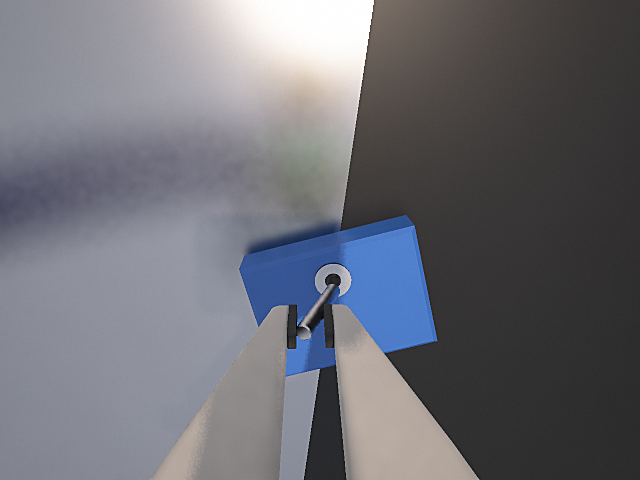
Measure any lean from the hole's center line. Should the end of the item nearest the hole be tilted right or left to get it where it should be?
left
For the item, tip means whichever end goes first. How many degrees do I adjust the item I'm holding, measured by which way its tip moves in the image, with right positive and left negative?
-20°
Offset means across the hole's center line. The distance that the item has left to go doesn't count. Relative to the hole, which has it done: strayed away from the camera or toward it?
toward
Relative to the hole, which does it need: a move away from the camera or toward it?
away
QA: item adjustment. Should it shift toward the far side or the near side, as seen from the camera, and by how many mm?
Far side, 5 mm
